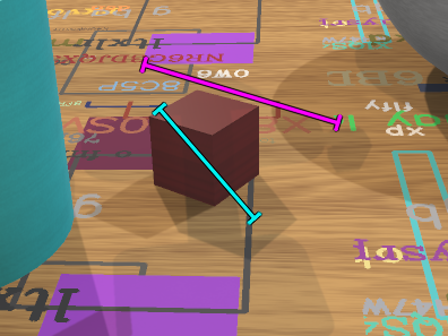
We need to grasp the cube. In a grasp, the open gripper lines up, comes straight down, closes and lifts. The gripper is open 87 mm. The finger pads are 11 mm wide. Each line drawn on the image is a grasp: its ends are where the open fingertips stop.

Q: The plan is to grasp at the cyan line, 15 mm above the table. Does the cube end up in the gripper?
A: Yes
